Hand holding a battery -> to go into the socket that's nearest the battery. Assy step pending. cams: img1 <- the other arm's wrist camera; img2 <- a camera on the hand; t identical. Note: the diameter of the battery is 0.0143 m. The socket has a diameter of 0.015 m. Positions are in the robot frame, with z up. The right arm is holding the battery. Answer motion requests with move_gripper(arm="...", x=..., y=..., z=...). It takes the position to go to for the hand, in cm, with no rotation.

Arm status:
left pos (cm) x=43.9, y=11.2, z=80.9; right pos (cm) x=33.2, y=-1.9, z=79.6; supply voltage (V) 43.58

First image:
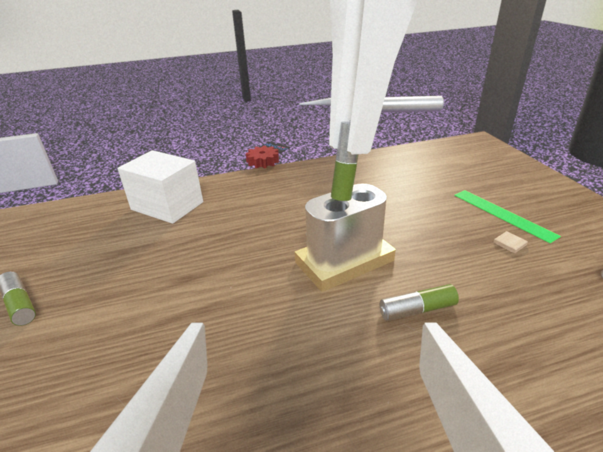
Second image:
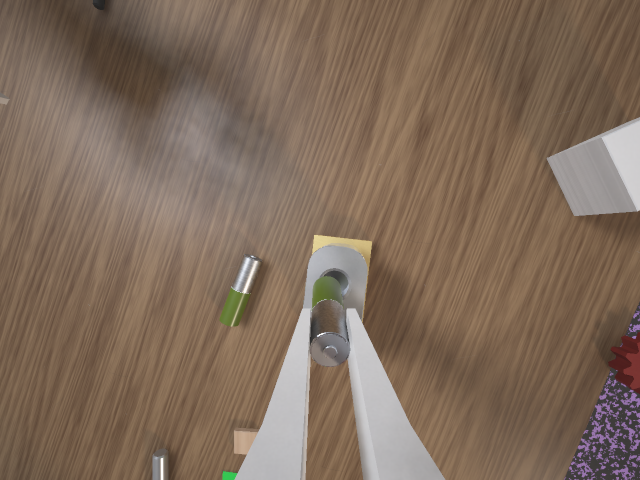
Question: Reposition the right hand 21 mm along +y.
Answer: move_gripper(arm="right", x=33.2, y=0.2, z=79.6)
